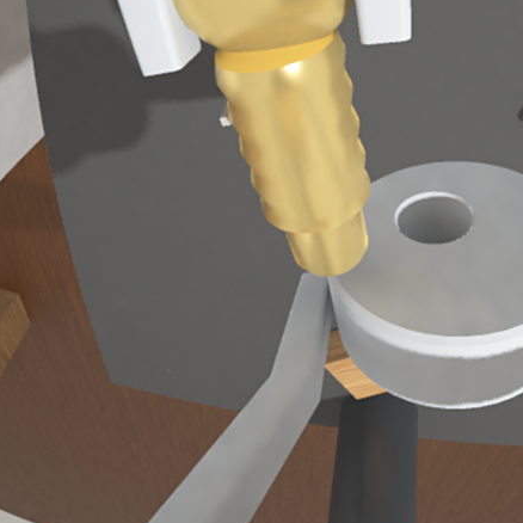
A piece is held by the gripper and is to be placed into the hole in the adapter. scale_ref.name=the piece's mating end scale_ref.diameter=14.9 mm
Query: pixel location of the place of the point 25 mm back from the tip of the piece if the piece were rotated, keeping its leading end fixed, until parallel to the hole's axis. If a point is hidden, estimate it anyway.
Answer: (312, 143)
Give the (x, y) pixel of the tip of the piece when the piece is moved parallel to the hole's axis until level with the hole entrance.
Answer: (336, 272)
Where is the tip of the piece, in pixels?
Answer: (332, 250)
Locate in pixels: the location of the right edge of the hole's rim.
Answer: (472, 213)
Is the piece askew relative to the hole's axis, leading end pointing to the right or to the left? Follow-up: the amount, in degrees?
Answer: 3 deg right
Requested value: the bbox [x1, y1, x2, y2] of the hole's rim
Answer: [397, 193, 472, 242]
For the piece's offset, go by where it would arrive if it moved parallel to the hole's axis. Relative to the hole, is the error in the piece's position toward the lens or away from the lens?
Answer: Toward the lens
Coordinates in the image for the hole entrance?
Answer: (434, 216)
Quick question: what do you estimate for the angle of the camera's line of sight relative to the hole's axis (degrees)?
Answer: 50
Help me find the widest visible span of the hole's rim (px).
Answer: 75
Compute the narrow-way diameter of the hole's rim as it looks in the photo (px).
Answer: 49
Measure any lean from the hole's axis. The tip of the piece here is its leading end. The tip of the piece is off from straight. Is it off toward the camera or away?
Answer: away
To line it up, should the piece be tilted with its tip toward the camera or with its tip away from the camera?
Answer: Tilt it 4° with its tip toward the camera.
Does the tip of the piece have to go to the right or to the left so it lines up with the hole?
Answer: right
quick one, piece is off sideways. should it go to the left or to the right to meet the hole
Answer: to the right
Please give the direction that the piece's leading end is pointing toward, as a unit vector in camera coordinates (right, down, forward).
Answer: [0.12, 0.73, 0.67]
